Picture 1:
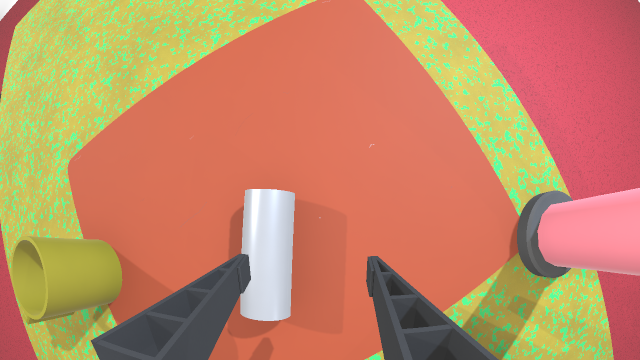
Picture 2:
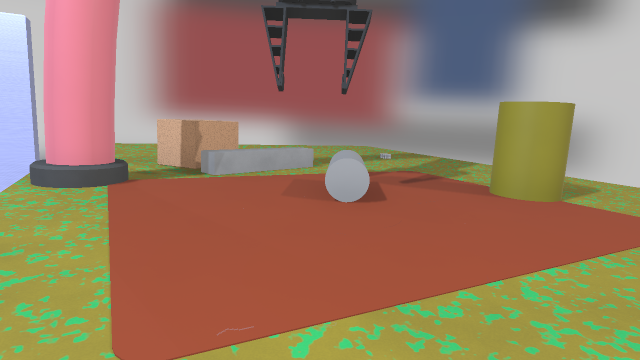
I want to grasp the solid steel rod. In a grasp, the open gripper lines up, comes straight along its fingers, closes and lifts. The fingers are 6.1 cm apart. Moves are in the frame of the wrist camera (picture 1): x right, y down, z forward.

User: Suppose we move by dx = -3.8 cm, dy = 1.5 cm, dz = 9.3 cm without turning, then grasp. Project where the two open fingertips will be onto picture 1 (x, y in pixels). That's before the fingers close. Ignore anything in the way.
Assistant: (233, 250) and (303, 253)

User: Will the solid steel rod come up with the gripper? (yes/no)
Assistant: yes
